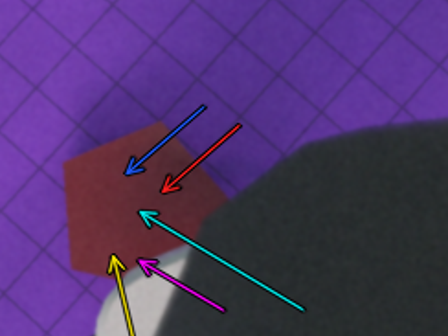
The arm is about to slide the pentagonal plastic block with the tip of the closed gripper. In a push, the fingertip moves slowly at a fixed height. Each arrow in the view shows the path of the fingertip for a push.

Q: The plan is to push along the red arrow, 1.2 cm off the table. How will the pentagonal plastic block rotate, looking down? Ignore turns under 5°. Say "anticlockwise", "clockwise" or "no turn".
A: no turn
